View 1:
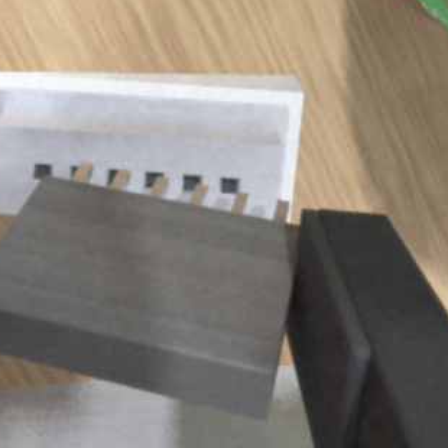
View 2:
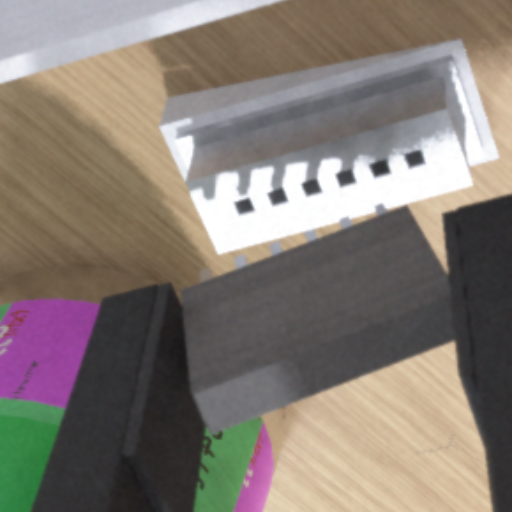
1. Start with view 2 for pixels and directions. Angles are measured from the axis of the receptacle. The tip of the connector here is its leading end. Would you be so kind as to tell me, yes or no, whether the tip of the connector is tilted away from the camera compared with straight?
Yes
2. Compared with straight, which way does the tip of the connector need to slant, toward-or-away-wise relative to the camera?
Toward the camera
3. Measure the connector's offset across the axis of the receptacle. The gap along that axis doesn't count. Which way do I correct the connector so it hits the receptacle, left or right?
right
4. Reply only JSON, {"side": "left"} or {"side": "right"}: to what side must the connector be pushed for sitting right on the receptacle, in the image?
{"side": "right"}
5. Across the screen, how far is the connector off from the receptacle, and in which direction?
4.5 mm to the left
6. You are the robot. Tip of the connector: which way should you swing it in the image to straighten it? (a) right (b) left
a
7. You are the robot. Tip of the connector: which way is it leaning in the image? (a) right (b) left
b
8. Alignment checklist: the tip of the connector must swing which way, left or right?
right
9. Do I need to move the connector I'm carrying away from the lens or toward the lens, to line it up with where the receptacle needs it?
I need to move it toward the lens.
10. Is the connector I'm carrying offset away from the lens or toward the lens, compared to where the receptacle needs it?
It's offset away from the lens.
